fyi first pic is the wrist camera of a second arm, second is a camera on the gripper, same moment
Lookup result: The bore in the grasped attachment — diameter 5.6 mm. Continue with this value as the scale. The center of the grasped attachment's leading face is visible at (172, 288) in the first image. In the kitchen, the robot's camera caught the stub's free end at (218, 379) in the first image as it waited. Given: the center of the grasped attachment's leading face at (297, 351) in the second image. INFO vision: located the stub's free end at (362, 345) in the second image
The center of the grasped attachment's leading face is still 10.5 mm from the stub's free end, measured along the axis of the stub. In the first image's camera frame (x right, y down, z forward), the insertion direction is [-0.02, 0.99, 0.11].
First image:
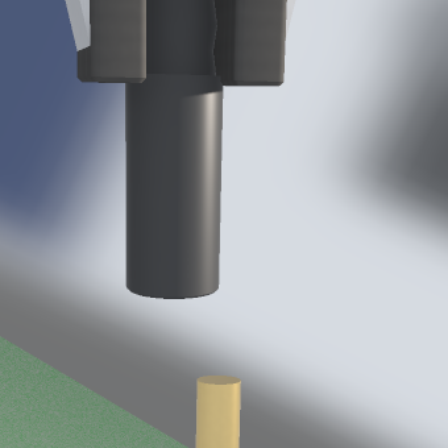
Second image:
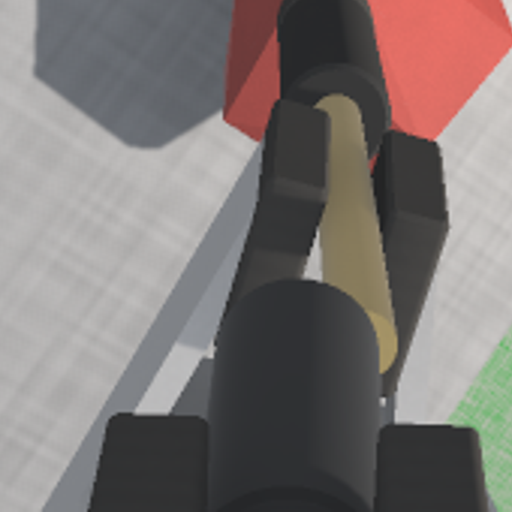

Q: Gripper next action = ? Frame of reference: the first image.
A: Tilt the grasped attachment's tail end 7° away from the camera, pivoting on its leading end. Move the grasped attachment 5.7 mm right and 2.5 mm towards the camera. Then guide it straight on.

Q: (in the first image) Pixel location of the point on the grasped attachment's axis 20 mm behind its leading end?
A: (174, 118)

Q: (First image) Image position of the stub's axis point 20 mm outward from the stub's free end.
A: (222, 209)

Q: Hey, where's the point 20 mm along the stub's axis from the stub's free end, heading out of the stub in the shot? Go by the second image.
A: (376, 468)

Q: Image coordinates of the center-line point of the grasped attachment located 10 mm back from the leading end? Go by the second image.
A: (293, 431)

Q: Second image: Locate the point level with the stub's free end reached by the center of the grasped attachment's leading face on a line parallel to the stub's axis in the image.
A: (295, 295)

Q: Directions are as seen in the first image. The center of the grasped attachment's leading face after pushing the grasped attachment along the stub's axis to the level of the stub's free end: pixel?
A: (171, 374)
